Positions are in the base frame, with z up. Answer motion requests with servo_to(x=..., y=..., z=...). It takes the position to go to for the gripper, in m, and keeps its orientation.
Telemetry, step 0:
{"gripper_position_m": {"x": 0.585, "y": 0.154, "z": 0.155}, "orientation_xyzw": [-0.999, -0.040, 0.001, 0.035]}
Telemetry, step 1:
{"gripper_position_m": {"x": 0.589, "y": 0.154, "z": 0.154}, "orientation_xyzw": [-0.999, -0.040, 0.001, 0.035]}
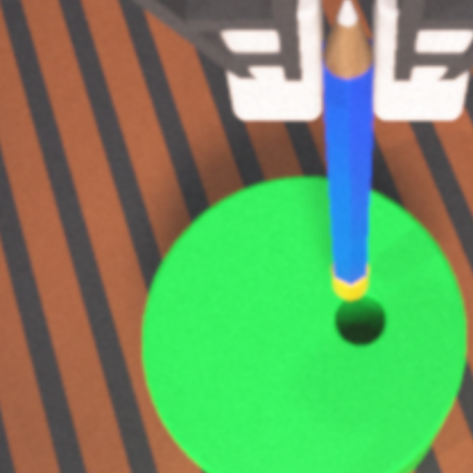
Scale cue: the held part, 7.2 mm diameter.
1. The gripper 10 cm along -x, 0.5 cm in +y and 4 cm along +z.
servo_to(x=0.489, y=0.159, z=0.194)
